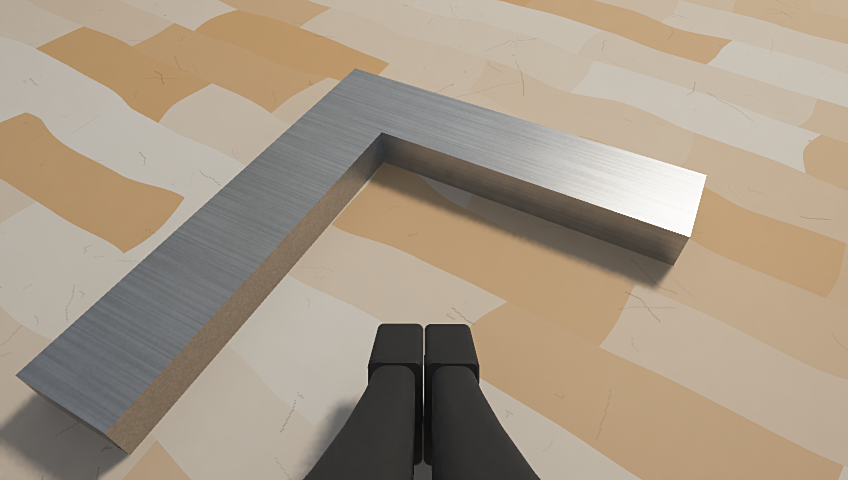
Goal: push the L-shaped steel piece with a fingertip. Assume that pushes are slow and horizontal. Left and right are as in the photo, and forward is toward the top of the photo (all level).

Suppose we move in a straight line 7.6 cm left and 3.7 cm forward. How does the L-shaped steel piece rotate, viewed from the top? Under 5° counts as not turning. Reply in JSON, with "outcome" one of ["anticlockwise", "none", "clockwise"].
{"outcome": "clockwise"}
